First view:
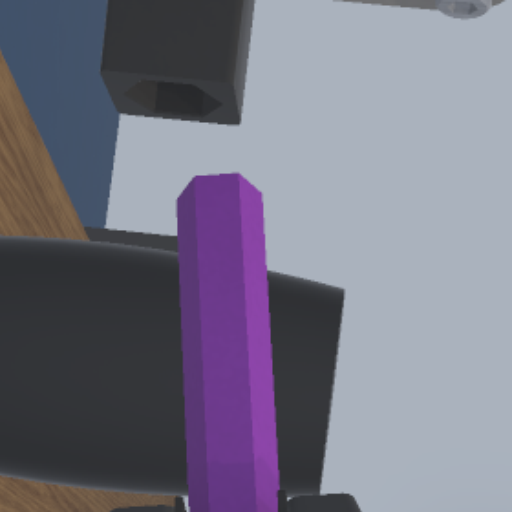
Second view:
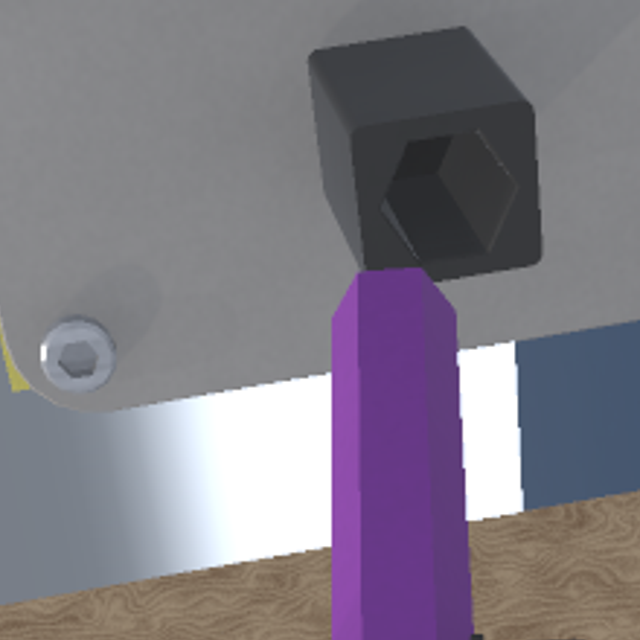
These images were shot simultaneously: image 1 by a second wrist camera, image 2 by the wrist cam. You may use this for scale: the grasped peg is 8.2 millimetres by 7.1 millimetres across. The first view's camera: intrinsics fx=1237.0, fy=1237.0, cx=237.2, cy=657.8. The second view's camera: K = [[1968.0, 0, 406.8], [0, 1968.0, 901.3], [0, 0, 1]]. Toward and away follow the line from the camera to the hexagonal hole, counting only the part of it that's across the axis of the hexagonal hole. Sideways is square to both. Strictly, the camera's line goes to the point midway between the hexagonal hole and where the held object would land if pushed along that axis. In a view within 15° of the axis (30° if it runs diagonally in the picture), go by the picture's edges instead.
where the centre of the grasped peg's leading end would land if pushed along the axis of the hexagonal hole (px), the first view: (231, 91)
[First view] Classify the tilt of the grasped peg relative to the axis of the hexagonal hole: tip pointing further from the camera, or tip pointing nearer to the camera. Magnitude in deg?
further, 18°
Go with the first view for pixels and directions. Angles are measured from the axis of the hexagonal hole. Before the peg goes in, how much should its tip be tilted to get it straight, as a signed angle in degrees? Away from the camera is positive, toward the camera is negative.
-18°
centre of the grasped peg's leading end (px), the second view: (393, 314)
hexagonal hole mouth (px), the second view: (448, 198)
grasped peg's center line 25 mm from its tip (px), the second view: (401, 592)
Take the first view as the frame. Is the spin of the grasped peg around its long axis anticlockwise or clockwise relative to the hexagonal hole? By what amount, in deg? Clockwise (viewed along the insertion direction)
0°
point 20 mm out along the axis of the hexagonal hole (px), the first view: (149, 308)
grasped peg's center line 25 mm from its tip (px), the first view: (231, 444)
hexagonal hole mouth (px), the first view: (172, 99)
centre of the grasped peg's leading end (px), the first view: (219, 196)
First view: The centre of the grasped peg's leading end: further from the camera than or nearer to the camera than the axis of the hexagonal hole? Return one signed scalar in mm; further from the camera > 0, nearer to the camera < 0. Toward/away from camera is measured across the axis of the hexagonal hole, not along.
-4.4
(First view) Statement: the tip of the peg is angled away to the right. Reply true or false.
false
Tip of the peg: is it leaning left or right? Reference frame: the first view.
Left.
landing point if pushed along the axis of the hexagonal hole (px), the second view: (368, 264)
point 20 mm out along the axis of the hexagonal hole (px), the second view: (514, 302)
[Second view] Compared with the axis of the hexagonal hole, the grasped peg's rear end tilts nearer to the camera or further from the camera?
further
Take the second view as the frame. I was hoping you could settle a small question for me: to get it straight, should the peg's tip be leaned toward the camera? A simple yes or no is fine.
No
